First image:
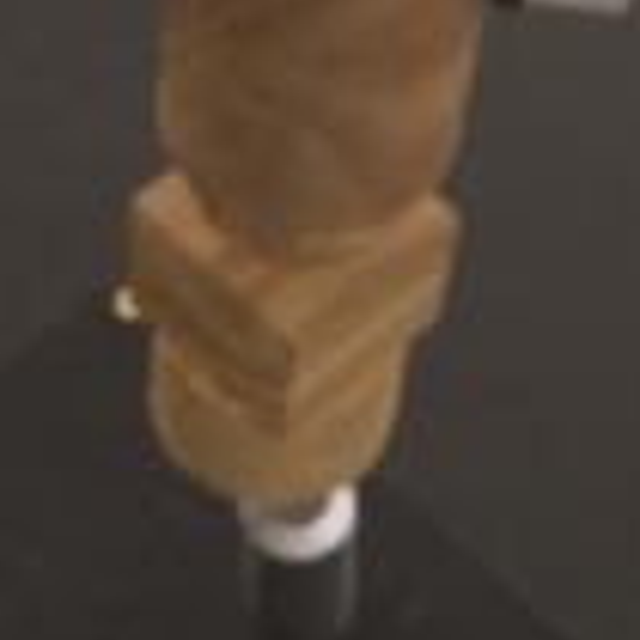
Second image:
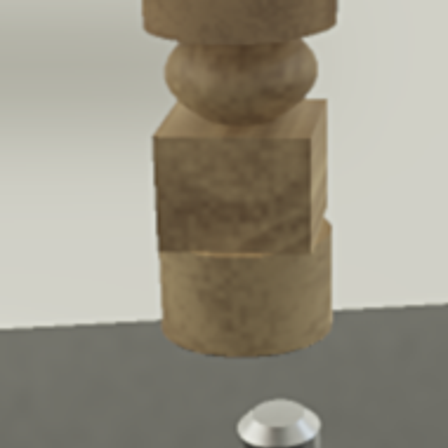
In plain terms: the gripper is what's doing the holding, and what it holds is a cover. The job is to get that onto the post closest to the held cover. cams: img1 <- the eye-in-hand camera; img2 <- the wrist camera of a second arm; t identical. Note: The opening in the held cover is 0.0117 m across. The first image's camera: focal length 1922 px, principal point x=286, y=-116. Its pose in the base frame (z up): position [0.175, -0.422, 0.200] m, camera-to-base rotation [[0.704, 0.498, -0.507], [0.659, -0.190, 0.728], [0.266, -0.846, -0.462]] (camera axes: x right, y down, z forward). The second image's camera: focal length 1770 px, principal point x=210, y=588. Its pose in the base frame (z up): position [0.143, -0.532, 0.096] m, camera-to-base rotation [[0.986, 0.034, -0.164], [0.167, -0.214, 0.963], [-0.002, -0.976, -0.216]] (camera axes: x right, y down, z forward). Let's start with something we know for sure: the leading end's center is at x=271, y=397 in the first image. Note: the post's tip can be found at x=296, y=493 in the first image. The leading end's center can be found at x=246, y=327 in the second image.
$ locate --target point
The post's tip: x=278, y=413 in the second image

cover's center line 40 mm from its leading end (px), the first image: x=310, y=99
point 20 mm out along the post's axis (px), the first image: x=291, y=384
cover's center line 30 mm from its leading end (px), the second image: x=241, y=92
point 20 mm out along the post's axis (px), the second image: x=270, y=276
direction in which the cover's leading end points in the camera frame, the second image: [0.03, 0.87, 0.49]
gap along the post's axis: 12.4 mm
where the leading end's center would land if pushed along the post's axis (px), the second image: x=252, y=410
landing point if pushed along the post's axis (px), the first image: x=275, y=463
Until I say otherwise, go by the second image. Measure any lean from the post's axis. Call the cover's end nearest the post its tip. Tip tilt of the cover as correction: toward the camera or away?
As correction, the tip should be tilted 7° away from the camera.
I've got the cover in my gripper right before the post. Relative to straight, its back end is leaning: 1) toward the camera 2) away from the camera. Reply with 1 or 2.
2
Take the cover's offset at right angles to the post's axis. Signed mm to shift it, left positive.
-3.4 mm
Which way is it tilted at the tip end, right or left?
left
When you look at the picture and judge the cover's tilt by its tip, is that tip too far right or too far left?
The tip is too far left.
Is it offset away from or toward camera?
Away
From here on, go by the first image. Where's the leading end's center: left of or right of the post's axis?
left
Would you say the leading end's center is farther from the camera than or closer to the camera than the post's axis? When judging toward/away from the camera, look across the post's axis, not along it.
farther
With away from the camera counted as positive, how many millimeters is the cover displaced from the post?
3.2 mm
